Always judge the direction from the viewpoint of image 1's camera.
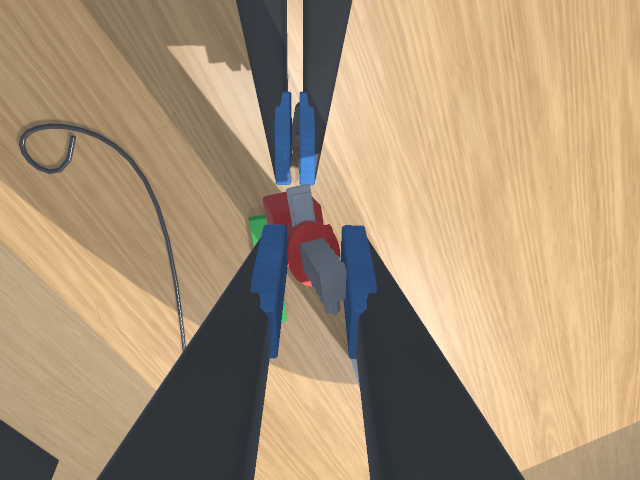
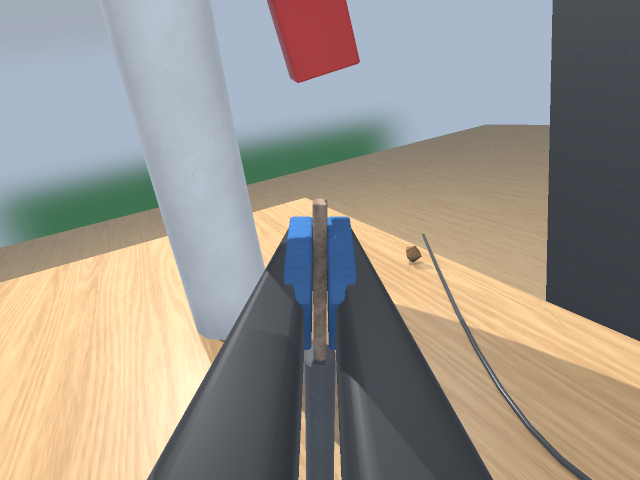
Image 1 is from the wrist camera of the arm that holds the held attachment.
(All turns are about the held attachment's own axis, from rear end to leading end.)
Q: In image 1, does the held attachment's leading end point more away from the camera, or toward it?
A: away
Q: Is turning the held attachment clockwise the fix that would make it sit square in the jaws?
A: yes
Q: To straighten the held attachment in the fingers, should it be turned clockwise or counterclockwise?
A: clockwise
